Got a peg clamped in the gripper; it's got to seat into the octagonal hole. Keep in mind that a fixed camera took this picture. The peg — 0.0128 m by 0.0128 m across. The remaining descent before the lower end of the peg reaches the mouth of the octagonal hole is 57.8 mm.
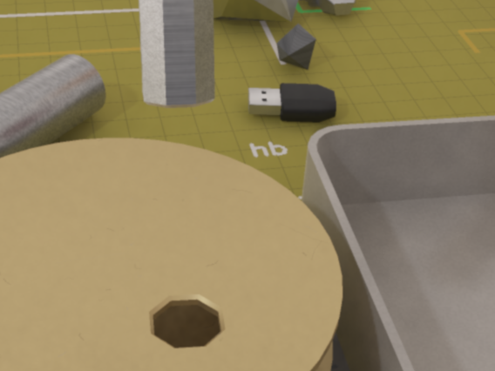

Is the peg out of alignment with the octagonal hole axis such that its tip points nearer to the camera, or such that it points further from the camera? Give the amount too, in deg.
18° nearer
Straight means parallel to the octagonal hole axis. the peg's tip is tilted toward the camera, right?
yes
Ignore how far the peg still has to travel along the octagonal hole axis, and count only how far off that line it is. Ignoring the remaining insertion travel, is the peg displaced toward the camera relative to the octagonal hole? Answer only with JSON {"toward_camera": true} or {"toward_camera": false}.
{"toward_camera": true}
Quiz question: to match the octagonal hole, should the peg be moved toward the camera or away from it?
Away from it
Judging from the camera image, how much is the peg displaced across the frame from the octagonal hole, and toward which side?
2.5 mm toward the left
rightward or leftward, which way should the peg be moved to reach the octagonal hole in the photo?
rightward
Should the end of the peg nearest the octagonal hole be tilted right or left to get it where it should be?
left
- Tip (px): (178, 100)
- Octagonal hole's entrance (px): (186, 320)
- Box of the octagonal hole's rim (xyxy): [153, 296, 221, 345]
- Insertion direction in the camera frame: [-0.05, 0.80, 0.60]
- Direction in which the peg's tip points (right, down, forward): [0.01, 0.95, 0.32]
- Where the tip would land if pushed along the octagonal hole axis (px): (175, 325)
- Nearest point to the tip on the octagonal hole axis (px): (192, 96)
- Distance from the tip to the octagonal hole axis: 2.9 mm
